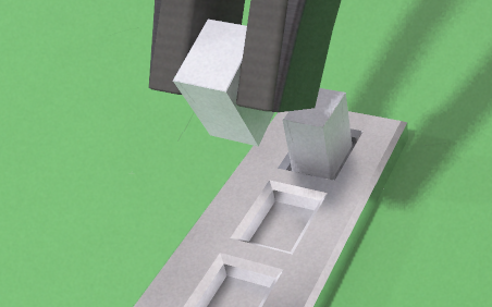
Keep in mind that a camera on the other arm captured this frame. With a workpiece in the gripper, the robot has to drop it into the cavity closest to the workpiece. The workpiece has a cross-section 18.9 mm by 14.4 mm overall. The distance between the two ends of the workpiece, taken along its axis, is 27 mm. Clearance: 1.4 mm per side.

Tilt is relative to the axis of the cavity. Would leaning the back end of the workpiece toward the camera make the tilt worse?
Yes
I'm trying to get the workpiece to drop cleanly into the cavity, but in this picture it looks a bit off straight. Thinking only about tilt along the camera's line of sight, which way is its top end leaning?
Toward the camera
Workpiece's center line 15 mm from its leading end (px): (231, 80)
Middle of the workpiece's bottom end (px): (249, 110)
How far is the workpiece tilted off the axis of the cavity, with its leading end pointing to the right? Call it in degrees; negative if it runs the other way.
10
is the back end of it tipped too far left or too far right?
left
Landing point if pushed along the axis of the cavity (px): (275, 232)
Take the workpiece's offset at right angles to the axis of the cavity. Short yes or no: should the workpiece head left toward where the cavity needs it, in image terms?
No
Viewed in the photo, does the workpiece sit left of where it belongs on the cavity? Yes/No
Yes
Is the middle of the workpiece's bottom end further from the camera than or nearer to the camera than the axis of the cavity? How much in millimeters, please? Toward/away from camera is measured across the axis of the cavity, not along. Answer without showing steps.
7 mm nearer
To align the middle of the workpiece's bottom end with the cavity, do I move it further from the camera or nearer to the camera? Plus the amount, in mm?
7 mm further
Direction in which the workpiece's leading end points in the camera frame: [0.15, 0.60, 0.78]
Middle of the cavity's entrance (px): (280, 214)
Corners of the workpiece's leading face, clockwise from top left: (240, 77), (286, 86), (258, 146), (210, 135)
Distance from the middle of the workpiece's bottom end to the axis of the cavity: 7 mm
